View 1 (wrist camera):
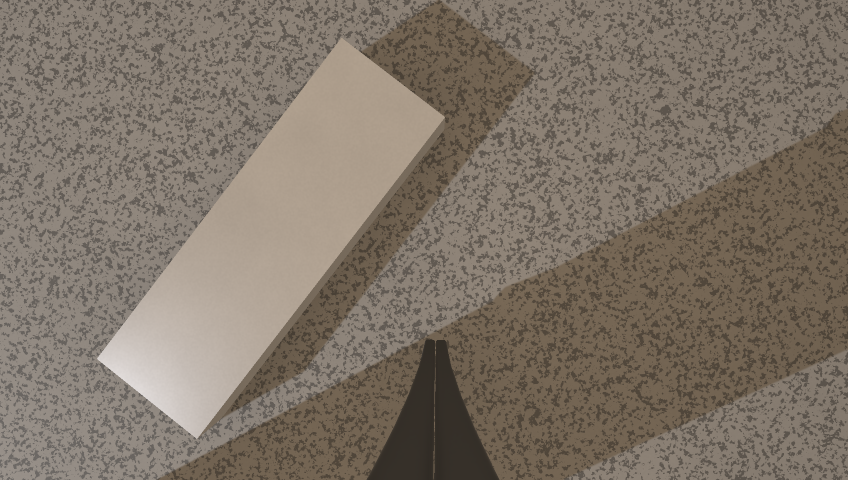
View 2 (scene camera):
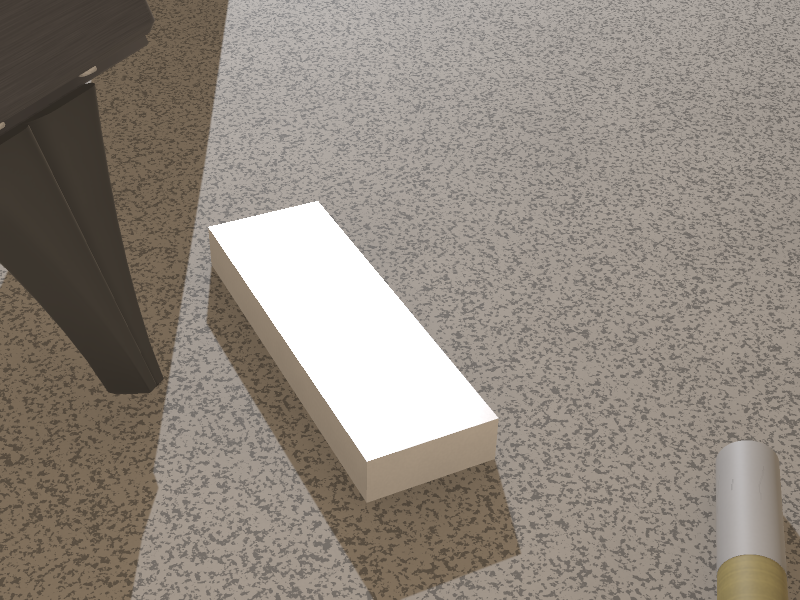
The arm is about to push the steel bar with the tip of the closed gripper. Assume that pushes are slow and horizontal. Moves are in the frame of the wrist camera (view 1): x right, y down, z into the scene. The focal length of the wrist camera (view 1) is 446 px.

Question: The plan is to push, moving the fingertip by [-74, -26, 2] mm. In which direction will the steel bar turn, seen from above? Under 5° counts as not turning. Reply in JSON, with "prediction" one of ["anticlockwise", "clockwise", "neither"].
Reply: {"prediction": "clockwise"}
